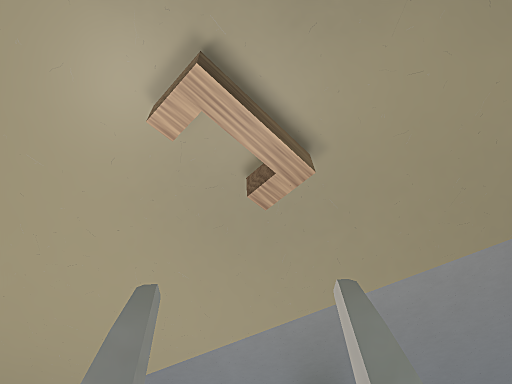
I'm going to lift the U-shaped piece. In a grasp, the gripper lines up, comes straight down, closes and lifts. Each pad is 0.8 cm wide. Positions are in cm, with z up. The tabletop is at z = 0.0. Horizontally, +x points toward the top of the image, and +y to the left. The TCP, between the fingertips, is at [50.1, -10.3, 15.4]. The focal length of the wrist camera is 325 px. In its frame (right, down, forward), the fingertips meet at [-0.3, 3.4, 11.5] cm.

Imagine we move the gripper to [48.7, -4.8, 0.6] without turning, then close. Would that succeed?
No.

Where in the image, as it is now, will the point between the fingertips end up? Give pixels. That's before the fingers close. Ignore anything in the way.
[167, 129]
